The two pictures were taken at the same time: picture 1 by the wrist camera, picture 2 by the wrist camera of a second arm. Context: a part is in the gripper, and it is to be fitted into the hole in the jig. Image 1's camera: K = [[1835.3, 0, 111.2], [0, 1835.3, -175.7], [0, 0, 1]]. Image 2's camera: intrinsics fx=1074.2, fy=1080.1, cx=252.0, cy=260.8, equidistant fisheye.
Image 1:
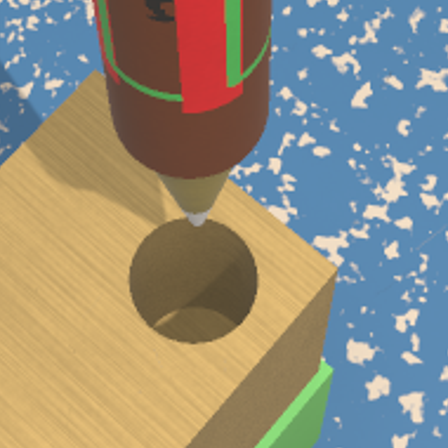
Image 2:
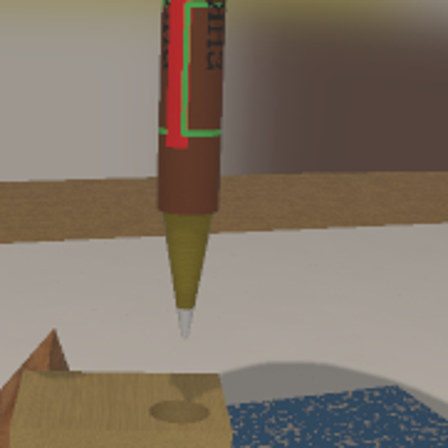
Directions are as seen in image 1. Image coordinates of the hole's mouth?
(193, 279)

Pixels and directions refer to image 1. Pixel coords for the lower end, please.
(197, 219)

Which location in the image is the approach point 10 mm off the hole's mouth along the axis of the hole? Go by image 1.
(192, 256)

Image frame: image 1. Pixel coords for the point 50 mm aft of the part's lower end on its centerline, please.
(186, 64)

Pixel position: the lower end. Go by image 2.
(184, 338)

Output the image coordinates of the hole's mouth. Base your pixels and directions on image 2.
(179, 411)

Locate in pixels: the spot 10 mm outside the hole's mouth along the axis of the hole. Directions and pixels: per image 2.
(180, 381)

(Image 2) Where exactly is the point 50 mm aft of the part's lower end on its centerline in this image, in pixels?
(188, 171)

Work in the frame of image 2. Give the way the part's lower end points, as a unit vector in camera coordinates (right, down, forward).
[-0.04, 0.97, 0.25]

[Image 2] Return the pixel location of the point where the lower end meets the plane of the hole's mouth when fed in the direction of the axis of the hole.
(182, 411)

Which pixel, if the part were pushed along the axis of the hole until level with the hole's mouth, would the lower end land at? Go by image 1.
(198, 276)

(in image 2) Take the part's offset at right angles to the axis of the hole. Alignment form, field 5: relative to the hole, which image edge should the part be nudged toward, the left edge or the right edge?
Left edge

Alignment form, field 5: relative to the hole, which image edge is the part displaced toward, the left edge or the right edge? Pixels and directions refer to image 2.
Right edge

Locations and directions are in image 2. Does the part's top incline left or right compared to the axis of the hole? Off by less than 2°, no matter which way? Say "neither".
neither

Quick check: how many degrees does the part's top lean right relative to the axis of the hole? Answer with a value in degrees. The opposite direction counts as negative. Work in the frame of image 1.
-1
